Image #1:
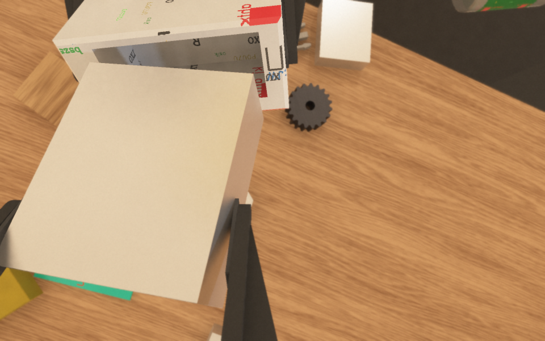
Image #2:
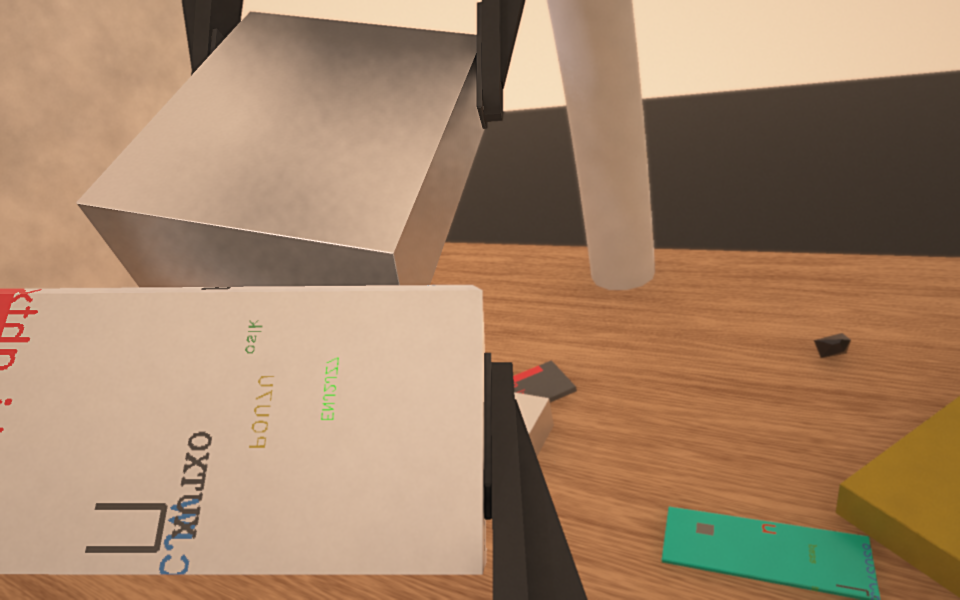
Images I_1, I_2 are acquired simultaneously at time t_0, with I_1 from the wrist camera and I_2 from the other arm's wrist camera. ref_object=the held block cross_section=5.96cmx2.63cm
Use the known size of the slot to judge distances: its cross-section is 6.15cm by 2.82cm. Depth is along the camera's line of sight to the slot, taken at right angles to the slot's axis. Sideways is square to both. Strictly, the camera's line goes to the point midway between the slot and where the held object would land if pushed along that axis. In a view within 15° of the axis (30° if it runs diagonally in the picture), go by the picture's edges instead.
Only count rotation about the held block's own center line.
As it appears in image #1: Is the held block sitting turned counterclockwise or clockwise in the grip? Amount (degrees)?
counterclockwise, 7°
